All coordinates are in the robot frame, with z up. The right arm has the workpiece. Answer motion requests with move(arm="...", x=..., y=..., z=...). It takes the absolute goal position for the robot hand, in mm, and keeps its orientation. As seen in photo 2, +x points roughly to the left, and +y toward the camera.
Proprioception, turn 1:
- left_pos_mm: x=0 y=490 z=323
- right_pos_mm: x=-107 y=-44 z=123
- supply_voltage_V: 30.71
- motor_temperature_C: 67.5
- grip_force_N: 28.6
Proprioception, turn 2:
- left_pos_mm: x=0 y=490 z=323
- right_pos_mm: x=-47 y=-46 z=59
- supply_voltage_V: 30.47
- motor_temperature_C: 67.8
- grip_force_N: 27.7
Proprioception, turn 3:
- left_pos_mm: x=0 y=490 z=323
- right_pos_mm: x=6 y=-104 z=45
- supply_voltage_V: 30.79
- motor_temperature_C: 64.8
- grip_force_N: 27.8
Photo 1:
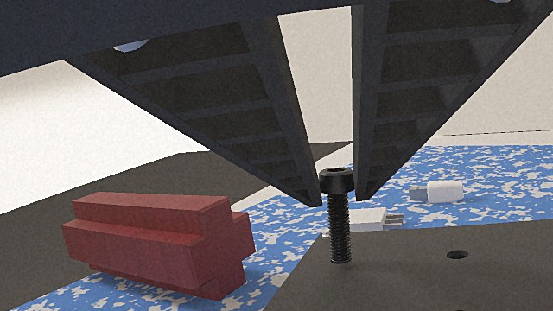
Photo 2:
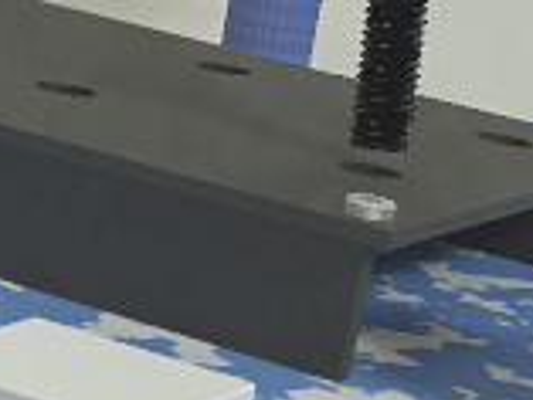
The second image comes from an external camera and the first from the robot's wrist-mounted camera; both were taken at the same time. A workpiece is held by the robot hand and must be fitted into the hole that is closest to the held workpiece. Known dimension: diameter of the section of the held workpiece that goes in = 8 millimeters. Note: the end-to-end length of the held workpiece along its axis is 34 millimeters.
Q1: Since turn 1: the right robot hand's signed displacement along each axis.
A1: x=113 y=-60 z=-78
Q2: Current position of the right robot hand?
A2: x=6 y=-104 z=45
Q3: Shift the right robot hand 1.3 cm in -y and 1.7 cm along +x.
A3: move(arm="right", x=23, y=-117, z=45)
